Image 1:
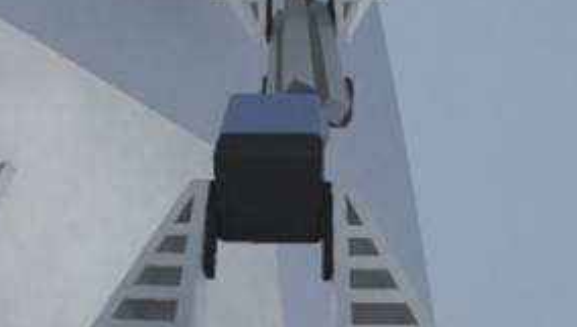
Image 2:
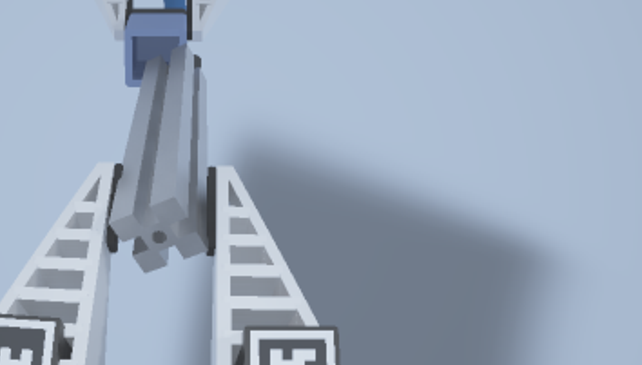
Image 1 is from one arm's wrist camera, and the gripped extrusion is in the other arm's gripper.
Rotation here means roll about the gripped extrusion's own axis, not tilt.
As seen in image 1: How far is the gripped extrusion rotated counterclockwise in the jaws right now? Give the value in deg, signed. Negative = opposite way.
-27.9

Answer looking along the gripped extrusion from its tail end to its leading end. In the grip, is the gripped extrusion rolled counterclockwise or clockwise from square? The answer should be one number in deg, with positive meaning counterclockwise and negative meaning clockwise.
+27.9

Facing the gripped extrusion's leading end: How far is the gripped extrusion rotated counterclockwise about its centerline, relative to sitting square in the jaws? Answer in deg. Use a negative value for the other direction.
-27.9

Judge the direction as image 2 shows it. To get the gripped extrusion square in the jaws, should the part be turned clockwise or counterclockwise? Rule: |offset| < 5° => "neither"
Clockwise
